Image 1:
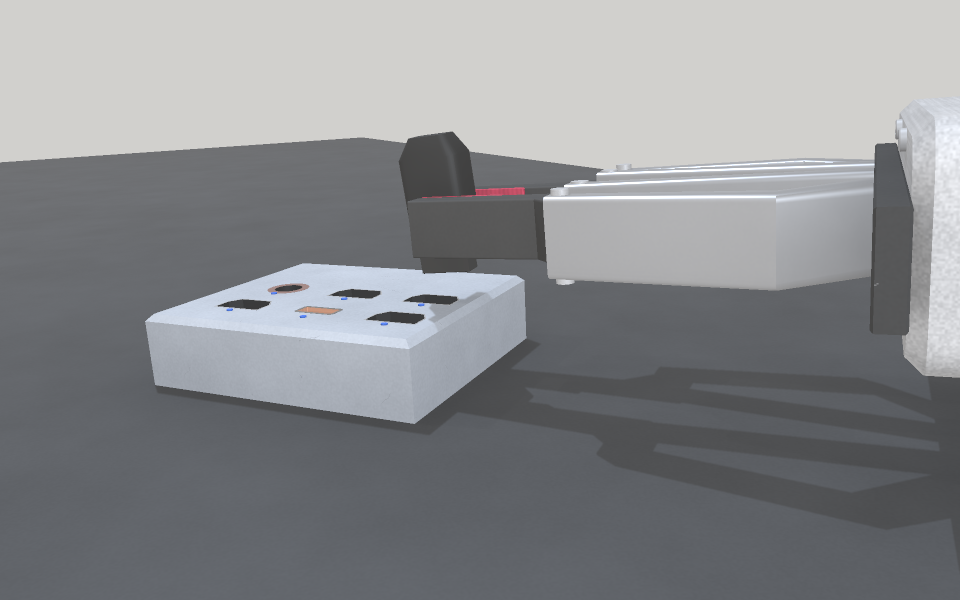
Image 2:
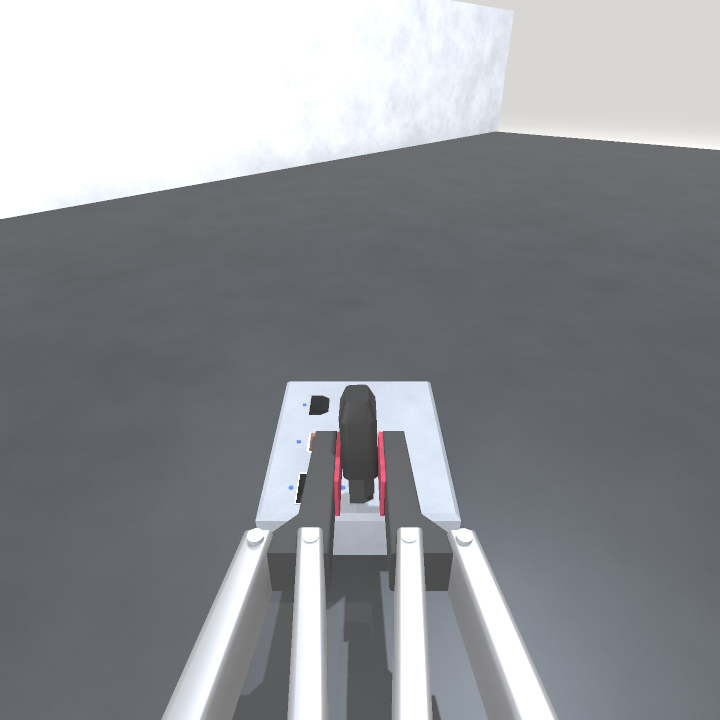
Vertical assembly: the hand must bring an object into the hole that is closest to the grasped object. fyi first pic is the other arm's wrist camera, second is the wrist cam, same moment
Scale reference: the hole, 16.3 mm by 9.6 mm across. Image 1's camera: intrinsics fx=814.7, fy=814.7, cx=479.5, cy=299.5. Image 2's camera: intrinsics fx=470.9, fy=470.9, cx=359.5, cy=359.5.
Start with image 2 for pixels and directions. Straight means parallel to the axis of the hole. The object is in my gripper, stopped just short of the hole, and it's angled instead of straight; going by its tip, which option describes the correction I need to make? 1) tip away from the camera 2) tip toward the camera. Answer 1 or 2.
1
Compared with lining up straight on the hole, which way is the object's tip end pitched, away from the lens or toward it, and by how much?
Toward the lens, 5°
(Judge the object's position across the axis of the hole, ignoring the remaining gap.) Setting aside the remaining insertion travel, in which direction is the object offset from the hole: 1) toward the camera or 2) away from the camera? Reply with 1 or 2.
1
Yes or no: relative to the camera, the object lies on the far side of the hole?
No
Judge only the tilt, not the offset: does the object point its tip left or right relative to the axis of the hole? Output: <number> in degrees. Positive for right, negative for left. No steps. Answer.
+3
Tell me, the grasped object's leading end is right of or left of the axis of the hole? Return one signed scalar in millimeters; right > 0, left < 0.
+0.2
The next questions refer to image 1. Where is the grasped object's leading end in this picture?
(452, 268)
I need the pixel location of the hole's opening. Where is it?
(433, 299)
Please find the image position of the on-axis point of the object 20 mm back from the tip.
(442, 204)
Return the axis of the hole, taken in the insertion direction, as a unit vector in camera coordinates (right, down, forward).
[0.05, 0.97, 0.25]
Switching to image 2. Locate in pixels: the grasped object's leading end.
(362, 484)
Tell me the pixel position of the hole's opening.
(361, 487)
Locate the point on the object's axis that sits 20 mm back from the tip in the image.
(359, 441)
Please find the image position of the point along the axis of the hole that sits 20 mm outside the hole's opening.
(361, 451)
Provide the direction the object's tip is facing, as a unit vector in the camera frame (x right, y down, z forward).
[0.05, 0.90, 0.44]
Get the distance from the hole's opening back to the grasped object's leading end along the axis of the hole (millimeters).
10.0 mm
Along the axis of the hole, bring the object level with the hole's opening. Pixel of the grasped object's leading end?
(362, 501)
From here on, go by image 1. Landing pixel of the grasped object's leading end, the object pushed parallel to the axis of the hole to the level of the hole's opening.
(454, 300)
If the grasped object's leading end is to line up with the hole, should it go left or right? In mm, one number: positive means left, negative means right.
+6.6
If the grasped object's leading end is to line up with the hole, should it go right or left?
left
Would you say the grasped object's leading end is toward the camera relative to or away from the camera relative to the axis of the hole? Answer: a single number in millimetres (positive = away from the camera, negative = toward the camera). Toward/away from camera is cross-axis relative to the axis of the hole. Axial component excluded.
-3.4
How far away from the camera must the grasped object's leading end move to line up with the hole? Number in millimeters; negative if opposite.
+3.4
